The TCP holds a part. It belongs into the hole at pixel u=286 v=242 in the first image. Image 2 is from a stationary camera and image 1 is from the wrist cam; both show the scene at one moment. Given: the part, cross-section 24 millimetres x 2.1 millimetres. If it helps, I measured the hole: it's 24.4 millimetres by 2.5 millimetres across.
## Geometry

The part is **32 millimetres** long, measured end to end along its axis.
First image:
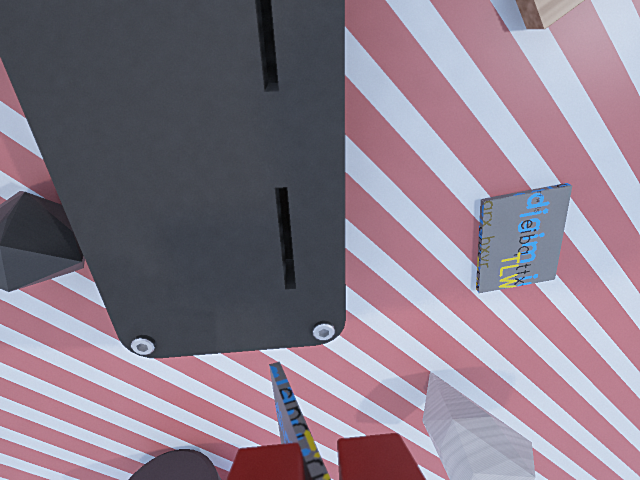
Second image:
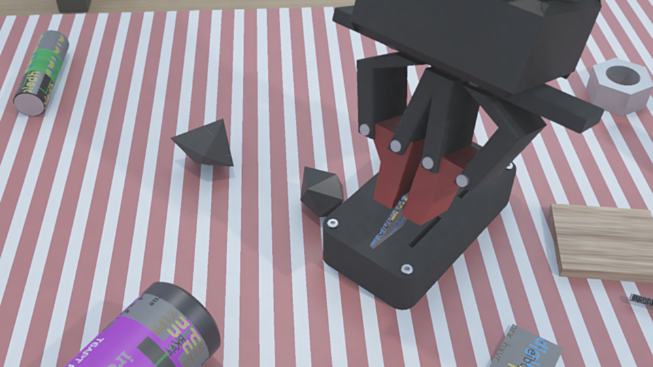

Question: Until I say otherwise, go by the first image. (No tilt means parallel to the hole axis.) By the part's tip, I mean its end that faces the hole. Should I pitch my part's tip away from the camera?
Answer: No.
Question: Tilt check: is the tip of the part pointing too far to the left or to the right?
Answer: left
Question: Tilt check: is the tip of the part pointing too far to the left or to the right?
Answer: left
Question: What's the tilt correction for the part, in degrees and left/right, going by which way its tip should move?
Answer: 14° right
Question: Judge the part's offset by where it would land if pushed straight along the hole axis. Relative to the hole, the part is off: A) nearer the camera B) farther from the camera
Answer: B
